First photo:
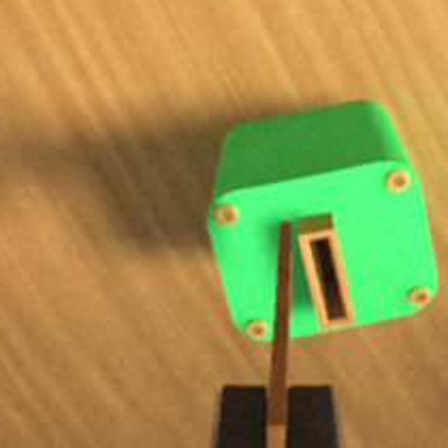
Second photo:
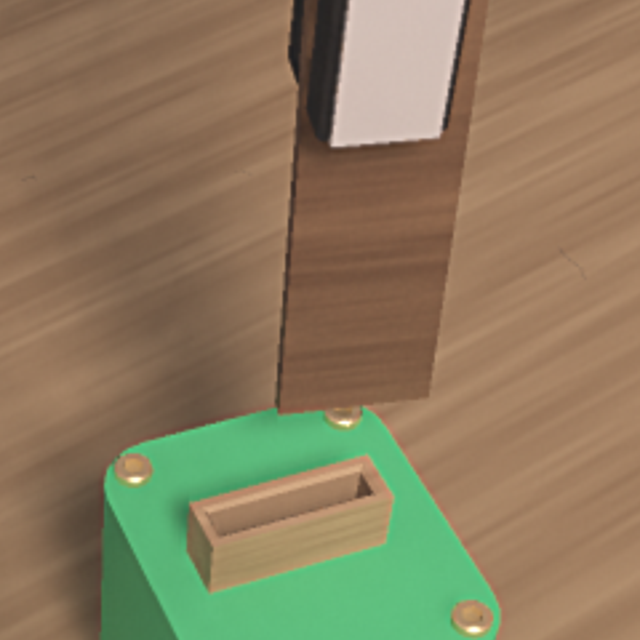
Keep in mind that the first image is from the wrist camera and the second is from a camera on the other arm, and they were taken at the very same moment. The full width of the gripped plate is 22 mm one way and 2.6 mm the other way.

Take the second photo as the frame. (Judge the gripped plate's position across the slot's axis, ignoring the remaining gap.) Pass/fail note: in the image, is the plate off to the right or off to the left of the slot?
Off to the right
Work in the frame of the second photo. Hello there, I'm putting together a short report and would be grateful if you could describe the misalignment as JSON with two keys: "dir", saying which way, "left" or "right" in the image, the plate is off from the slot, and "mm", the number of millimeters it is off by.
{"dir": "right", "mm": 6}
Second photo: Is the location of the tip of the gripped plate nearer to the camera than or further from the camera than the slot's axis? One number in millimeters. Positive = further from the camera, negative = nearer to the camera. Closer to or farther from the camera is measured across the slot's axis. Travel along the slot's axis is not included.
+13
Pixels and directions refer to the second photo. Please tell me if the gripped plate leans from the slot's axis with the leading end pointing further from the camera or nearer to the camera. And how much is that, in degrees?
Nearer, 1°
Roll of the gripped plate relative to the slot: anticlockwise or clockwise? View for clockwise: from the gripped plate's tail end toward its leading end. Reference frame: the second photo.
Clockwise
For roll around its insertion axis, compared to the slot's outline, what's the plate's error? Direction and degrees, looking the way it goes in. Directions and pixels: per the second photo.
Clockwise 12°
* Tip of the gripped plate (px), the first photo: [285, 262]
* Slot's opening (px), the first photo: [327, 281]
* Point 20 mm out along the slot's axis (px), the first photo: [332, 324]
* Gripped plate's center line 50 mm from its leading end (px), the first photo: [279, 395]
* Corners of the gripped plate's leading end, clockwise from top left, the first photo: [280, 220], [291, 220], [291, 301], [279, 301]
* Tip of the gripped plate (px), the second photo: [351, 401]
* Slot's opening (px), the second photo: [291, 500]
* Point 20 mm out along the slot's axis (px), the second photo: [304, 403]
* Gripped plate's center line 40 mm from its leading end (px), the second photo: [376, 180]
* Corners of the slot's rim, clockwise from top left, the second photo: [208, 510], [360, 468], [374, 490], [221, 533]
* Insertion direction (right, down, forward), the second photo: [0.01, 0.66, 0.75]
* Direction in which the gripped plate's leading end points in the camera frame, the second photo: [0.04, 0.68, 0.73]
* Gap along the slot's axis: 8 mm
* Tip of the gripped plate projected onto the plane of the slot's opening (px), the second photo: [345, 441]
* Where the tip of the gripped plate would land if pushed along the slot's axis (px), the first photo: [285, 245]
